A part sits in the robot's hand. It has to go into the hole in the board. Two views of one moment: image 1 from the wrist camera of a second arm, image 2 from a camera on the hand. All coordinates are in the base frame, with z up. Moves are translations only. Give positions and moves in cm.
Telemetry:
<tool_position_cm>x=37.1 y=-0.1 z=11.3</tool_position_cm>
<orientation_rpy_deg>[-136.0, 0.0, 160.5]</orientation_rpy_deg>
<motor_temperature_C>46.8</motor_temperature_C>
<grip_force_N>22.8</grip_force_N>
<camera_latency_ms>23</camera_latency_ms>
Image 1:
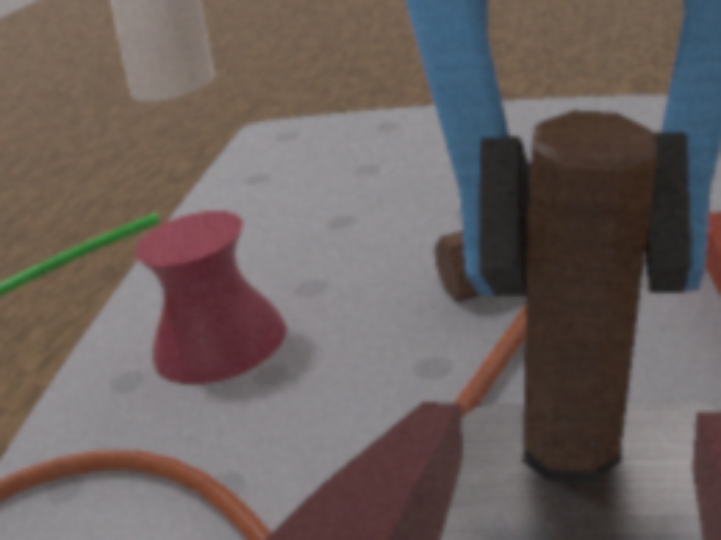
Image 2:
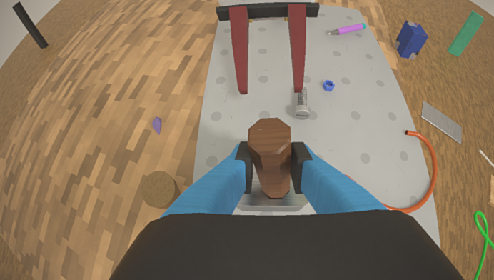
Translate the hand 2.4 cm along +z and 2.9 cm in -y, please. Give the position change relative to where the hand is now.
x=0.0 y=-2.9 z=2.4
